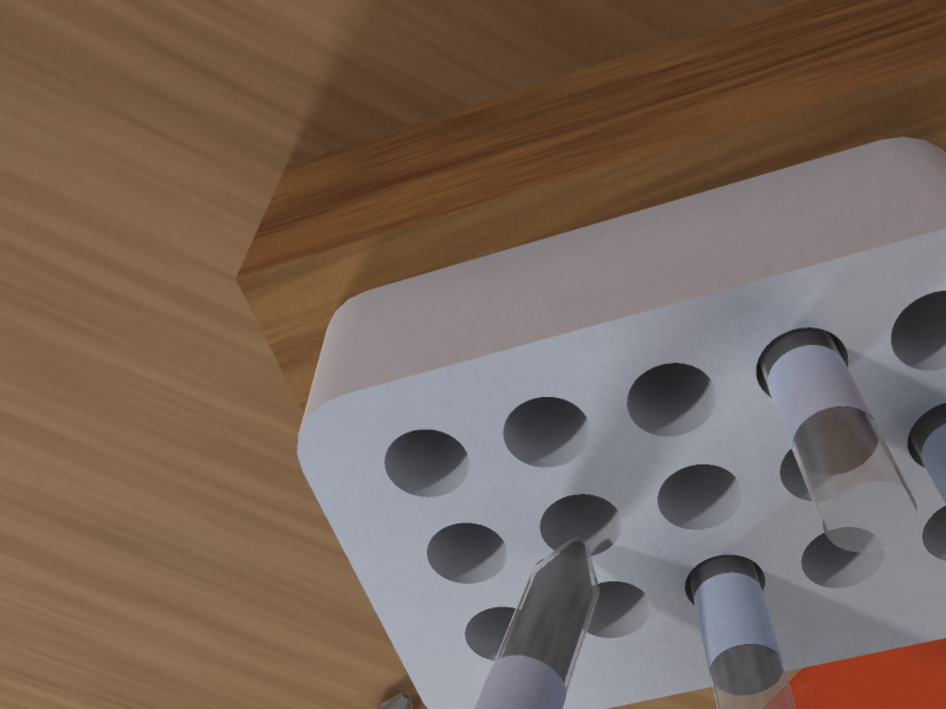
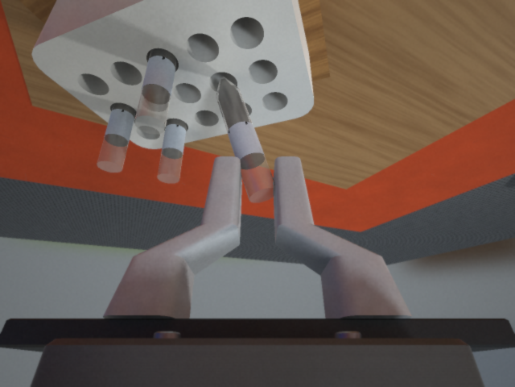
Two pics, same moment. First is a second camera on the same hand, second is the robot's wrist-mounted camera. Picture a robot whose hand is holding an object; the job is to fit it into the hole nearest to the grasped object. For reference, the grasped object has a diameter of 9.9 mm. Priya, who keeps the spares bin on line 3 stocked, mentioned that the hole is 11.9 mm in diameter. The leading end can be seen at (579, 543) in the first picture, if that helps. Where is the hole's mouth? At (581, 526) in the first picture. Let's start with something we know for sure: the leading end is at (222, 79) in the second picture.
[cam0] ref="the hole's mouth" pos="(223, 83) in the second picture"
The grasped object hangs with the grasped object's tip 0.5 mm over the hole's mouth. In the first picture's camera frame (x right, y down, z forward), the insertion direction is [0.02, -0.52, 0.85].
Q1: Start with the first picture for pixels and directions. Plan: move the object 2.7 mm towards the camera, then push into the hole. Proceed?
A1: No. Tilt the object's rear end 17 degrees right, pivoting on its leading end. Then make that move, and guide it straight in.
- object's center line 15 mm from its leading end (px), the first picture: (553, 614)
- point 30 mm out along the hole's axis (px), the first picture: (597, 688)
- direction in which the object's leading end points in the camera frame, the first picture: [0.31, -0.50, 0.80]
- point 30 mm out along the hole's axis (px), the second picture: (219, 142)
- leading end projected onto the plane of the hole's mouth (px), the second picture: (222, 78)
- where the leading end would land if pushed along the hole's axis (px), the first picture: (579, 540)
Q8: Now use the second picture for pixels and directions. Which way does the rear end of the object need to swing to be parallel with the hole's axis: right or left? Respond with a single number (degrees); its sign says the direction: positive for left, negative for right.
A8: +17
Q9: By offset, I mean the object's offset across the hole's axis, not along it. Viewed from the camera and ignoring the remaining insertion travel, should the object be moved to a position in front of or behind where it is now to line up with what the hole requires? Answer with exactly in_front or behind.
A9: behind
